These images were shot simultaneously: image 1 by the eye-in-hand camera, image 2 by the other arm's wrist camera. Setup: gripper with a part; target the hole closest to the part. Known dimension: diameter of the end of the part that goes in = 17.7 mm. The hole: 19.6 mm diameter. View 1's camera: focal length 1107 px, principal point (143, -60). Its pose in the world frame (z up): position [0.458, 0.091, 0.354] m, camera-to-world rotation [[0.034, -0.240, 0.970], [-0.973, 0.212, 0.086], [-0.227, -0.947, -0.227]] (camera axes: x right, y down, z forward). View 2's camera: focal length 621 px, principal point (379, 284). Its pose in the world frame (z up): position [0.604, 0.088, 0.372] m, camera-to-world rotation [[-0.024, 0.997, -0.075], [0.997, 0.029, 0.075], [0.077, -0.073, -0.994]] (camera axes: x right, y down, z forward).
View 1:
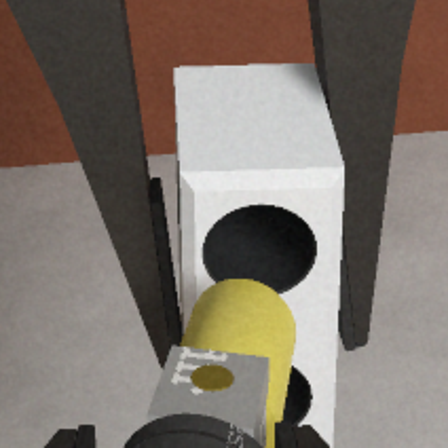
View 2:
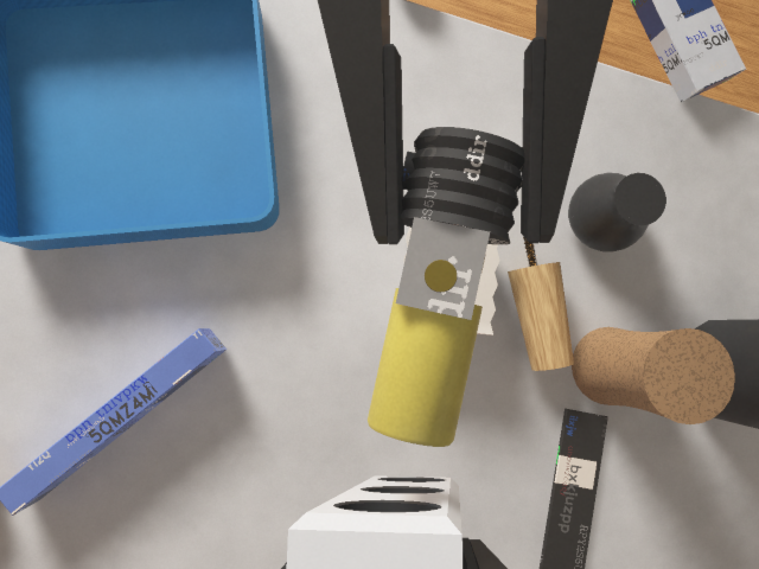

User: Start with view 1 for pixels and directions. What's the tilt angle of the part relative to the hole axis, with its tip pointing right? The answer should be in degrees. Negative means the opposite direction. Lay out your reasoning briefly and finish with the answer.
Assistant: Tip at (244, 324)
20 mm back along its center line: (225, 395)
If it were straight, that would be at (255, 417)
The difference has a component of 26.8 px left
At about 6.62 px/mm, that's 26.8 / 6.62 = 4.0 mm
Its back end leans asin(4.0 / 20) = 12° that way, so its tip points right
Final answer: 12
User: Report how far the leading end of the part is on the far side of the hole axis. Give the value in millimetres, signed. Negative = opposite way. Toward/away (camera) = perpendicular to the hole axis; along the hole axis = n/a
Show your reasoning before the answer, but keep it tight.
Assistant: View 1: tip at (244, 324), hole at (259, 252)
View 2: tip at (409, 433), hole at (387, 505)
Let g be the gap along the axis, d the offset away from view 1's camera, and s the offset to the right in view 1
s ≈ -4.3 mm
In view 1 it looks 11.2 mm out along the axis: 0.63 g + 0.78 d + 0.01 s = 11.2
In view 2 it looks 13.7 mm out along the axis: 0.99 g + 0.11 d = 13.7
Solving: g = 13.4 mm, d = 3.6 mm
Final answer: 3.6
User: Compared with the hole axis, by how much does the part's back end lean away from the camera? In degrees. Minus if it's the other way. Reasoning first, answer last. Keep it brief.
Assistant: Tip at (244, 324)
20 mm back along its center line: (225, 395)
If it were straight, that would be at (255, 417)
The difference has a component of 20.9 px closer to the camera
At about 5.02 px/mm, that's 20.9 / 5.02 = 4.2 mm
Its back end leans asin(4.2 / 20) = 12° that way, so its tip points farther from the camera
Final answer: -12
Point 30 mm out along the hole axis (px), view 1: (278, 379)
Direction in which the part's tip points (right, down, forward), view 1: [0.23, -0.21, 0.95]
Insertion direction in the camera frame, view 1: [0.00, -0.39, 0.92]
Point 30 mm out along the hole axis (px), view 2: (388, 347)
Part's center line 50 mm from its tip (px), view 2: (462, 189)
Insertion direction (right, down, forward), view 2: [-0.01, 0.97, -0.23]
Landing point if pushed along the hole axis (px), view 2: (409, 503)
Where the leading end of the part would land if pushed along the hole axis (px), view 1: (237, 271)
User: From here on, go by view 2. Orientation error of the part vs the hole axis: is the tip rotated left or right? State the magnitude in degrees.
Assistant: Left, 12°
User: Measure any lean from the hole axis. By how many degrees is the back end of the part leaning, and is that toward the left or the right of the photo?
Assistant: 12°, toward the right.
